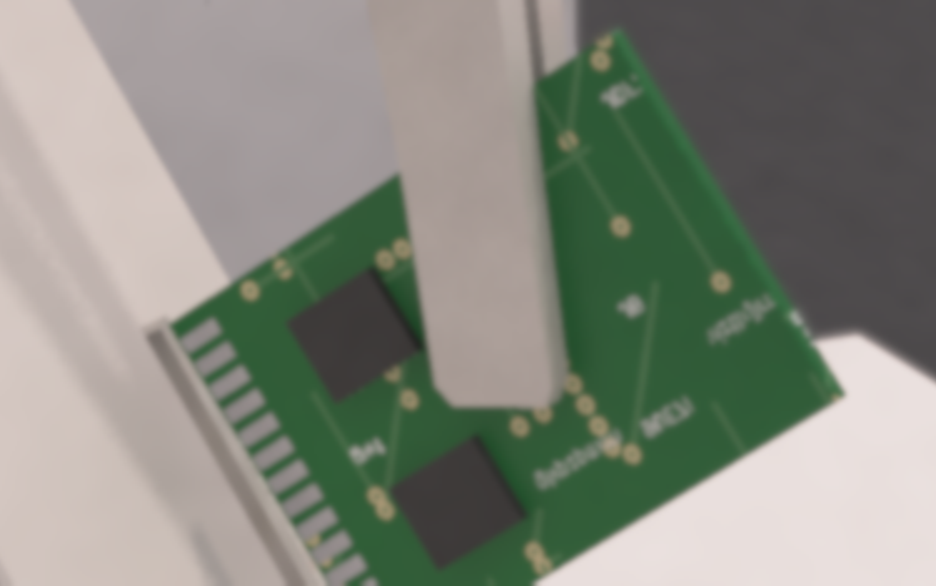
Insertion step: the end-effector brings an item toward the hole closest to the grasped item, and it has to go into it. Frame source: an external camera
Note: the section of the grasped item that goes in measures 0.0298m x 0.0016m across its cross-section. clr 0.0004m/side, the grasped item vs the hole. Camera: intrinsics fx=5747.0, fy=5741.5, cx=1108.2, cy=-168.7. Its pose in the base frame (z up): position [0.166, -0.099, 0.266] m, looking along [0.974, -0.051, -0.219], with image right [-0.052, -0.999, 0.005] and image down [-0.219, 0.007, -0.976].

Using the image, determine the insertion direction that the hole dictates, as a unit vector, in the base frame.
[0.38, 0.74, -0.55]
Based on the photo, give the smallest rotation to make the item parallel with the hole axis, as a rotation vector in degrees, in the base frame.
[2, 0, 1]
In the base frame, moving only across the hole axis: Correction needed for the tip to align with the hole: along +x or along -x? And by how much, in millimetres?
+x, 1.9 mm
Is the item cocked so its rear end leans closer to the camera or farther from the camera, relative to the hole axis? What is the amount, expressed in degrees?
closer, 1.2 deg
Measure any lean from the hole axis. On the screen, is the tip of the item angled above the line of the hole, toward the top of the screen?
No
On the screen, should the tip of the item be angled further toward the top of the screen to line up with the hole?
Yes
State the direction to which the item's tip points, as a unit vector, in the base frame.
[0.39, 0.72, -0.57]
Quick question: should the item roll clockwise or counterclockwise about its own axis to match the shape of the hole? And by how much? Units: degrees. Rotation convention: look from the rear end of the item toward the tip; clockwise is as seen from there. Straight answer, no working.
clockwise, 1.0 deg
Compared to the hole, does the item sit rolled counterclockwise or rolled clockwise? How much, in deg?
counterclockwise, 1.0 deg
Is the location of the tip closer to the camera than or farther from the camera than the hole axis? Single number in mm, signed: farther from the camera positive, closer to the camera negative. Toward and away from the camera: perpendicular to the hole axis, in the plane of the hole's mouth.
-2.1
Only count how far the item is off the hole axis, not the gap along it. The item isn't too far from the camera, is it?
No, it isn't.
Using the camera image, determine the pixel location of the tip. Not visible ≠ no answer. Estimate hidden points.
(279,497)
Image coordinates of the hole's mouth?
(260,509)
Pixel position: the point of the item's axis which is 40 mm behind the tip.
(669,251)
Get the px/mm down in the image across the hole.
13.7
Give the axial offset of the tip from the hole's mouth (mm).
3.6 mm
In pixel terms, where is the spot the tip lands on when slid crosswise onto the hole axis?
(295,489)
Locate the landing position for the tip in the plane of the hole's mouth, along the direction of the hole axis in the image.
(244,517)
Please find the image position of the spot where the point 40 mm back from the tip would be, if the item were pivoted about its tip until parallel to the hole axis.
(683,261)
